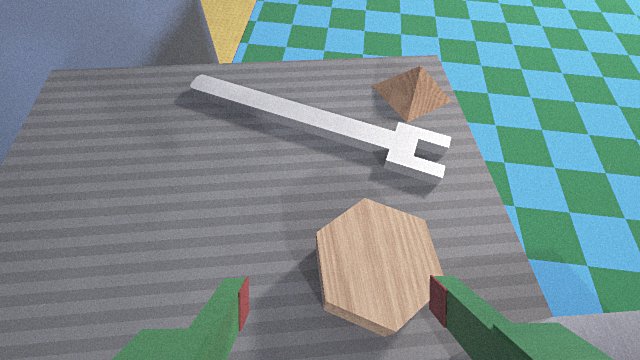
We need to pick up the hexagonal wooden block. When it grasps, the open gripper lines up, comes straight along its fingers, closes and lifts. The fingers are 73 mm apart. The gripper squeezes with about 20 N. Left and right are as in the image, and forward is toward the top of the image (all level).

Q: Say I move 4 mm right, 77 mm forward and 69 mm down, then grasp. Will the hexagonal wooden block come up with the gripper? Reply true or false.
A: false

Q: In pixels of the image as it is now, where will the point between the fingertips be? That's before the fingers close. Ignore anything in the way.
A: (334, 202)

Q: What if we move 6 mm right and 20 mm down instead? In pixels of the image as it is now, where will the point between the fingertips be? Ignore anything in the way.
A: (349, 302)

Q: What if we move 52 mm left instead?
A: (210, 292)

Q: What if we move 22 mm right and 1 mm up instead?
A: (394, 292)
